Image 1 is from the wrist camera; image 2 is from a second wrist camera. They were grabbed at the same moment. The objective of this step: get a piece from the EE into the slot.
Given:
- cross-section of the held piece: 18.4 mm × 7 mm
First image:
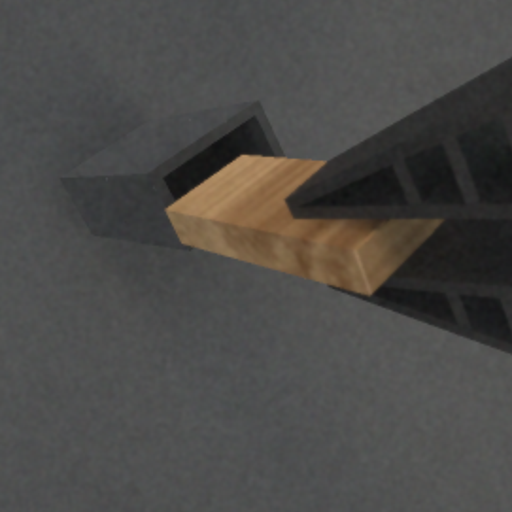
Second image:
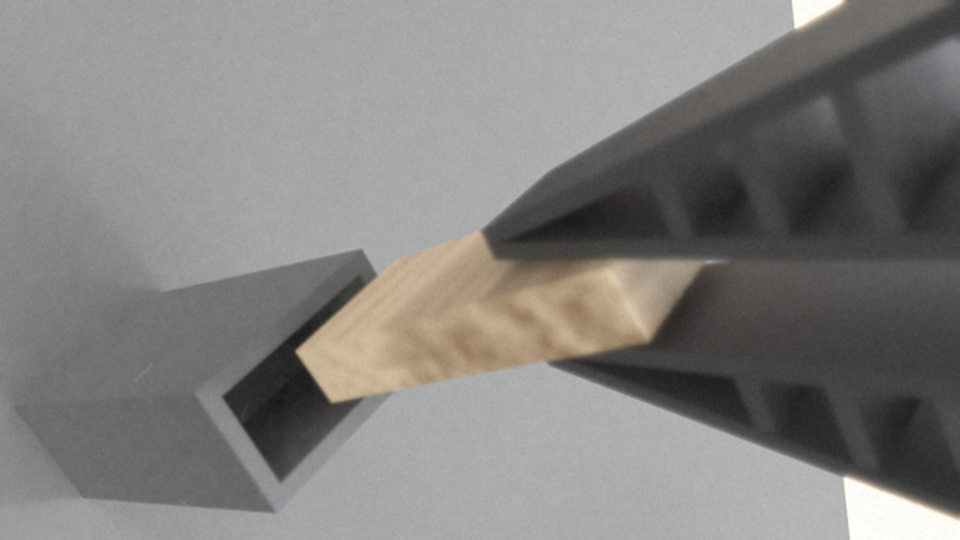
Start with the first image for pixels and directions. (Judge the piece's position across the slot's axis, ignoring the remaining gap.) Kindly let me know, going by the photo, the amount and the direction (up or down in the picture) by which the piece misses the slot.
Down, 4.6 mm
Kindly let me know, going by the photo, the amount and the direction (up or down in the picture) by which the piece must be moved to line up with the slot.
Up, 4.6 mm
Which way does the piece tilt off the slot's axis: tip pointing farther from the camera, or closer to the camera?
closer
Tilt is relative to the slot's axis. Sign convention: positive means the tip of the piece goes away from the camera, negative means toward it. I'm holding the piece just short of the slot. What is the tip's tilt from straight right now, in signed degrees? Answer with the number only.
-2
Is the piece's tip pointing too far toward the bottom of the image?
No
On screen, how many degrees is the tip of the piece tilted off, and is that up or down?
5°, up
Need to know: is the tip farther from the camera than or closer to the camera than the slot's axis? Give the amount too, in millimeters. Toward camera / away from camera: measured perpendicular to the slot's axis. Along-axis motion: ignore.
closer, 4.6 mm
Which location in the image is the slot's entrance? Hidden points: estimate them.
(225, 172)
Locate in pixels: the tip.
(211, 197)
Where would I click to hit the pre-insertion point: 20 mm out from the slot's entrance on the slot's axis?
(294, 170)
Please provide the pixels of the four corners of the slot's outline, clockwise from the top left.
(162, 177), (255, 114), (280, 168), (193, 234)
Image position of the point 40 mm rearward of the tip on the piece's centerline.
(384, 227)
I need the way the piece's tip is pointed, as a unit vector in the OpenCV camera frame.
[-0.65, -0.13, 0.75]
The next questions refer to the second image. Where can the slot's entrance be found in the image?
(322, 373)
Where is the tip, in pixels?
(364, 328)
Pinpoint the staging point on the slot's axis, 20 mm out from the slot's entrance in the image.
(444, 363)
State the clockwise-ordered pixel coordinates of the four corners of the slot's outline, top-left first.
(221, 396), (359, 273), (407, 354), (280, 484)
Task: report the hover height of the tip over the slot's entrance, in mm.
2.6 mm
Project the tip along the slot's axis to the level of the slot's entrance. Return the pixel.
(350, 329)
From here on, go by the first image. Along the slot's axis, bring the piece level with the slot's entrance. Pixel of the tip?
(204, 197)
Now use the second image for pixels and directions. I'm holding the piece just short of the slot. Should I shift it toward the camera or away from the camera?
I should shift it toward the camera.
